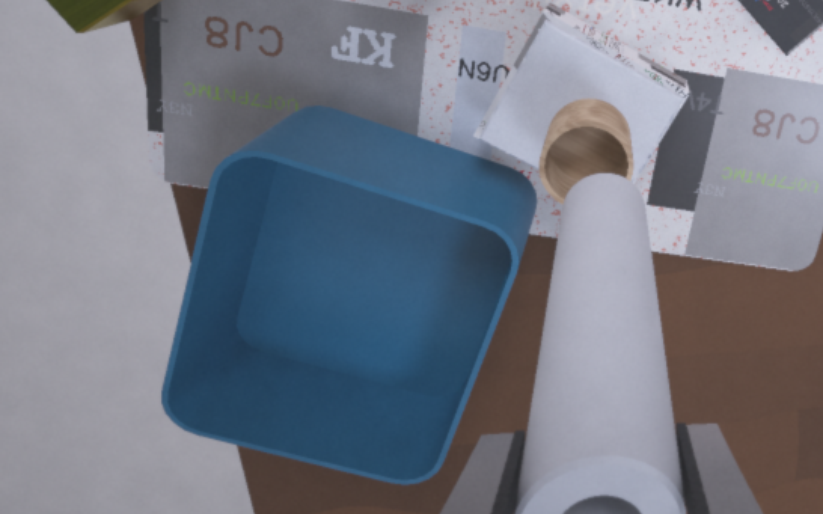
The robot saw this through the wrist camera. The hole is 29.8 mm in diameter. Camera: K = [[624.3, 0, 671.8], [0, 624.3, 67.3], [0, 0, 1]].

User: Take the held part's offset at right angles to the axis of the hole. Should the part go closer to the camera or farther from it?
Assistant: Closer

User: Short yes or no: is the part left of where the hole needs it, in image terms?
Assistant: No
